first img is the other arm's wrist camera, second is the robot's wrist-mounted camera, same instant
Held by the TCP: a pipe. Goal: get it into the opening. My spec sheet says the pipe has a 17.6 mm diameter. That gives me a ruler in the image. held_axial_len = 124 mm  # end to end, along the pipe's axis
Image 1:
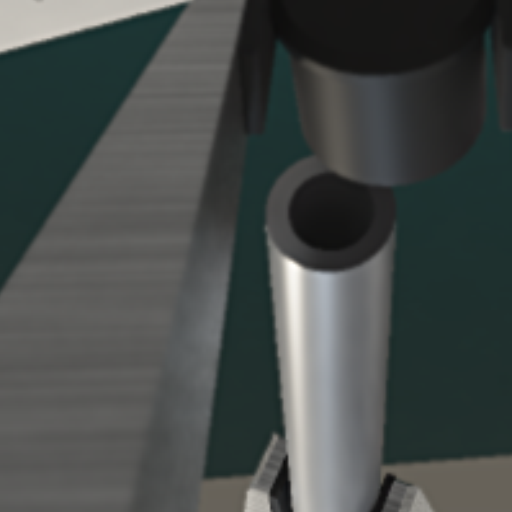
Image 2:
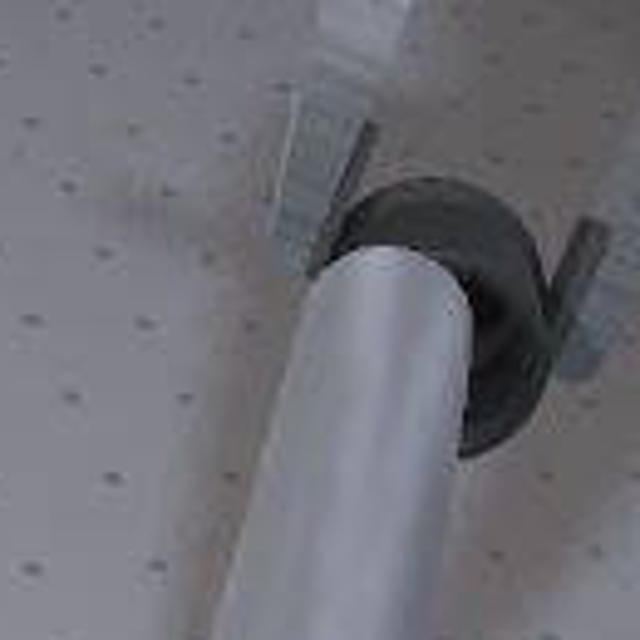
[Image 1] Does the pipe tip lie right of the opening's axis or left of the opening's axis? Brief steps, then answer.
Tip at [331, 210], opening at [393, 108]
Gap along the axis ≈ 14.1 mm
Pushed straight in, it lands at [321, 146]
Its miss has a component of 75.8 px left
Scale that way ≈ 7.76 px/mm
Offset = 75.8 / 7.76 = 9.8 mm
Final answer: Left
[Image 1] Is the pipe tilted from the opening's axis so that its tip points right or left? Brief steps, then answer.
Tip at [331, 210]
50 mm back along its center line: [333, 360]
If it were straight, that would be at [358, 392]
The difference has a component of 22.0 px left
At about 6.23 px/mm, that's 22.0 / 6.23 = 3.5 mm
Its tail end leans asin(3.5 / 50) = 4° that way, so its tip points right
Final answer: Right
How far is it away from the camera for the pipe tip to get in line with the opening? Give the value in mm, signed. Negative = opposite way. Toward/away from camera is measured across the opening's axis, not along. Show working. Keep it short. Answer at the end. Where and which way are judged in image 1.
Image 1: tip at [331, 210], opening at [393, 108]
Image 2: tip at [387, 328], opening at [440, 361]
Let g be the gap along the axis, d the offset away from image 1's camera, and s the offset to the right in image 1
s ≈ -9.8 mm
In image 1 it looks 12.5 mm out along the axis: 0.62 g - 0.78 d - 0.04 s = 12.5
In image 2 it looks -4.1 mm out along the axis: 0.35 g + 0.72 d + 0.6 s = -4.1
Solving: g = 14.0 mm, d = -4.4 mm
Final answer: 4.4
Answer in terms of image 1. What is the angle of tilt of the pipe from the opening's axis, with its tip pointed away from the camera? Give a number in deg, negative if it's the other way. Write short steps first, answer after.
Tip at [331, 210]
50 mm back along its center line: [333, 360]
If it were straight, that would be at [358, 392]
The difference has a component of 33.5 px farther from the camera
At about 5.93 px/mm, that's 33.5 / 5.93 = 5.6 mm
Its tail end leans asin(5.6 / 50) = 6° that way, so its tip points closer to the camera
Final answer: -6
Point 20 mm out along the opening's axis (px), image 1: [401, 198]
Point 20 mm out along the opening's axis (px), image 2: [451, 428]
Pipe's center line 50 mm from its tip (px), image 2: [341, 559]
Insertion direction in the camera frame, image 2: [-0.06, -0.50, 0.86]
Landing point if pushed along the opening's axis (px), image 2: [382, 284]
